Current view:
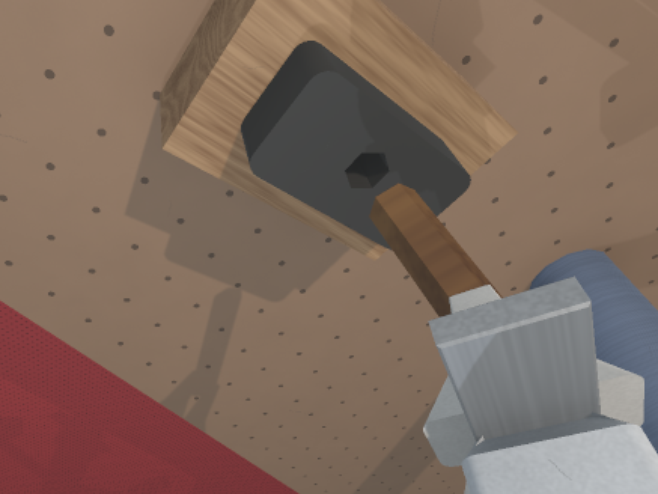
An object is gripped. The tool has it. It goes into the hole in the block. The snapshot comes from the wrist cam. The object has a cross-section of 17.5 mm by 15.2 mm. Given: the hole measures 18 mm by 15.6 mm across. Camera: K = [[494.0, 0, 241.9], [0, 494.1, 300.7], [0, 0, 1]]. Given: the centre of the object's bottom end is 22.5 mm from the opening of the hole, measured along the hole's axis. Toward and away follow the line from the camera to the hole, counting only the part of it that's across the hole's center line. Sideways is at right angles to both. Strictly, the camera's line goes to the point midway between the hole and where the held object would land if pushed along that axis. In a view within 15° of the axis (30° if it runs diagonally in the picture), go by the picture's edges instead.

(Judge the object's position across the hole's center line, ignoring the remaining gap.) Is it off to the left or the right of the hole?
right
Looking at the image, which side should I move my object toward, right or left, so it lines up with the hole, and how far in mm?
Left, 1.9 mm
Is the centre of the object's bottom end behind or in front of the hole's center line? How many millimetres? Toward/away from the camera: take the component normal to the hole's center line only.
in front, 0.9 mm
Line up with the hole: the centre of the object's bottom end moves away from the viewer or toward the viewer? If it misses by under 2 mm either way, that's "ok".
ok
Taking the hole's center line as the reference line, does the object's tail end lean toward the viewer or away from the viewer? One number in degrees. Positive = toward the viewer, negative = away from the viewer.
-9
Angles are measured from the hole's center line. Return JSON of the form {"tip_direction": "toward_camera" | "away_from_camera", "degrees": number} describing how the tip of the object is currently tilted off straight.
{"tip_direction": "toward_camera", "degrees": 9}
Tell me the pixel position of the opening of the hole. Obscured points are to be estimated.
(367, 170)
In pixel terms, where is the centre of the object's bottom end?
(390, 202)
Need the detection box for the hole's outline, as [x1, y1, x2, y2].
[345, 152, 388, 188]
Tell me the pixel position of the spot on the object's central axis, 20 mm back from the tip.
(420, 241)
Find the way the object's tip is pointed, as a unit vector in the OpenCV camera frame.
[-0.31, -0.75, 0.58]
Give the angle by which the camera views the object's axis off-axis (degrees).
53°
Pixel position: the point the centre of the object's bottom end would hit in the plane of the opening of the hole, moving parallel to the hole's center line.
(371, 166)
